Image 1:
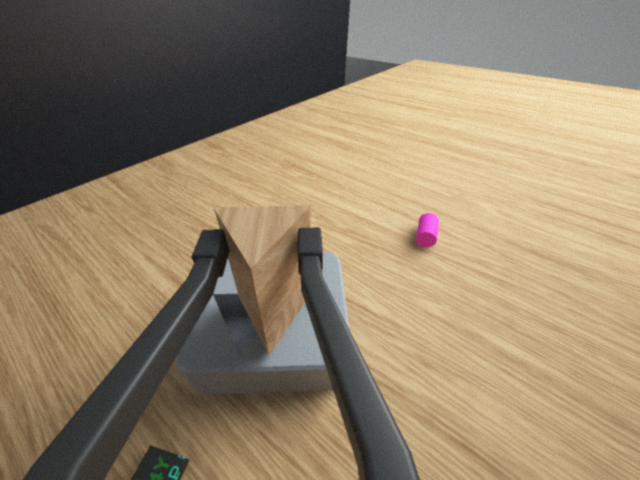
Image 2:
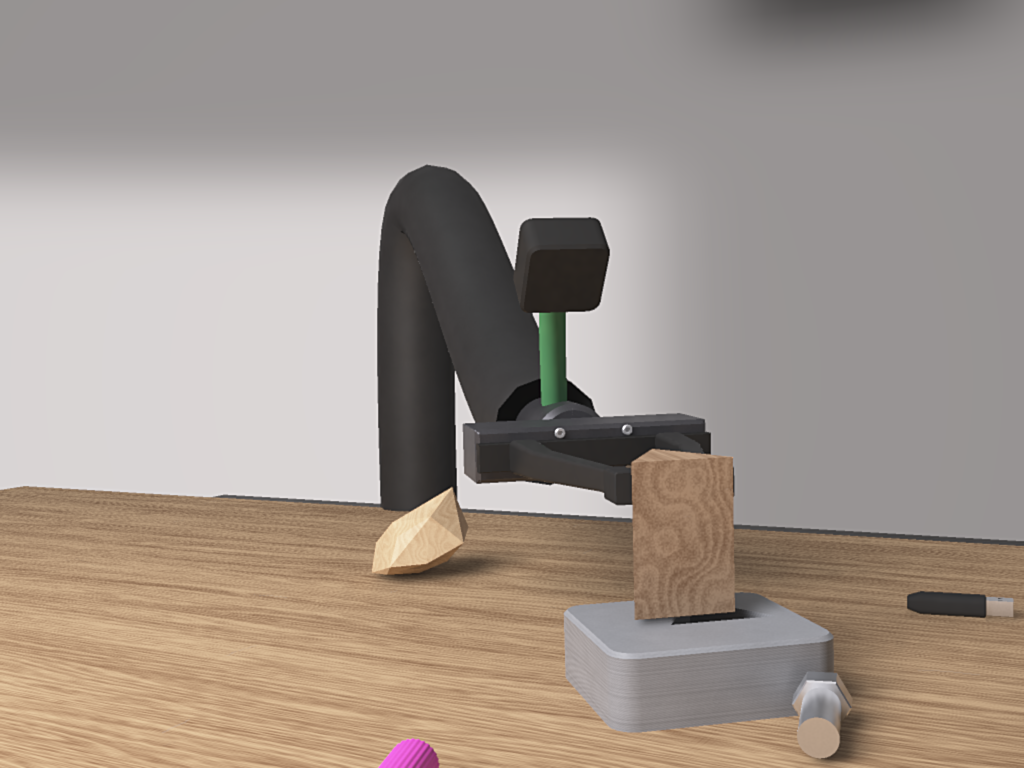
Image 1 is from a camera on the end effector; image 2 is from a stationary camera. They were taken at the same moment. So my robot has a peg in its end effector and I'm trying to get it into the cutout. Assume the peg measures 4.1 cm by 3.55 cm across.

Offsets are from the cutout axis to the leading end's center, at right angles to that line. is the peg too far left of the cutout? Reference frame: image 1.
no

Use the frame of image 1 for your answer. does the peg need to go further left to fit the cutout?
yes

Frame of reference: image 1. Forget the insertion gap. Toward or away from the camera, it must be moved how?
Away from the camera
